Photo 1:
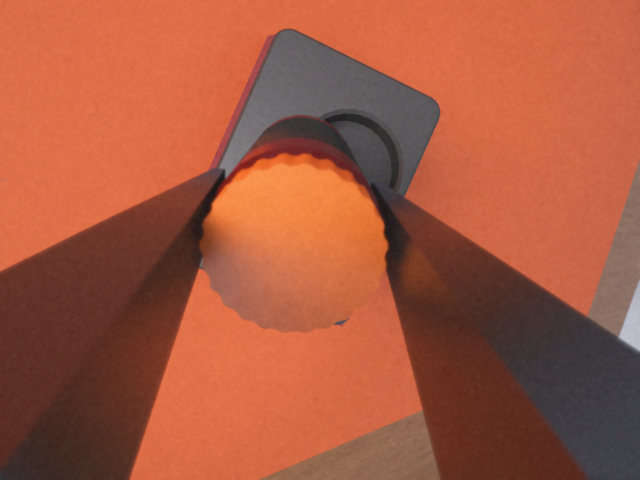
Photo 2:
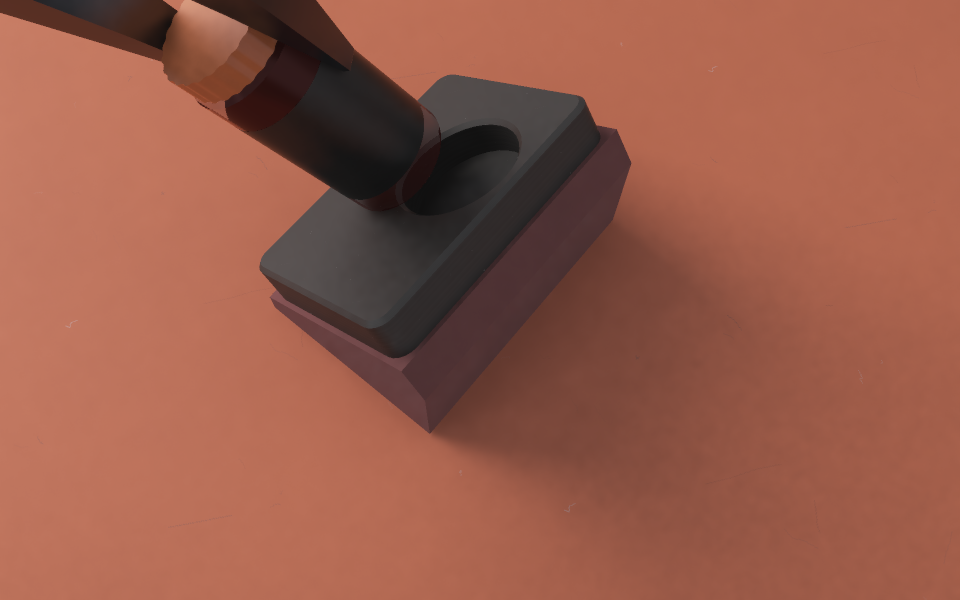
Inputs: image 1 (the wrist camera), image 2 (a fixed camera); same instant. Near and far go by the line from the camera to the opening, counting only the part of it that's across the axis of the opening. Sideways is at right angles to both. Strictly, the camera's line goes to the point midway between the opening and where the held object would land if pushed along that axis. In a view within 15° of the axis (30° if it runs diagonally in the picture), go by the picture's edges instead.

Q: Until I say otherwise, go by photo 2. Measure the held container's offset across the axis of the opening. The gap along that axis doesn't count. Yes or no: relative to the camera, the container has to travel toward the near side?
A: Yes

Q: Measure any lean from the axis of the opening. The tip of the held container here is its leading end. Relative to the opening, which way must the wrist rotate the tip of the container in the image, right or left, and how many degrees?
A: Left, 15 degrees

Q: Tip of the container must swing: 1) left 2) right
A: 1

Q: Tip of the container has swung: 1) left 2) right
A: 2

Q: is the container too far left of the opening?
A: yes

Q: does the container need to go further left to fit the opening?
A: no

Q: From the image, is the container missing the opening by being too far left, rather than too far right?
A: Yes

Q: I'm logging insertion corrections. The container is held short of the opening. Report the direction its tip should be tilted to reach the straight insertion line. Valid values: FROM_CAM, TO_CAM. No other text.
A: TO_CAM

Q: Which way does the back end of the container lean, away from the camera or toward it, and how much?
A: Toward the camera, 14 degrees.
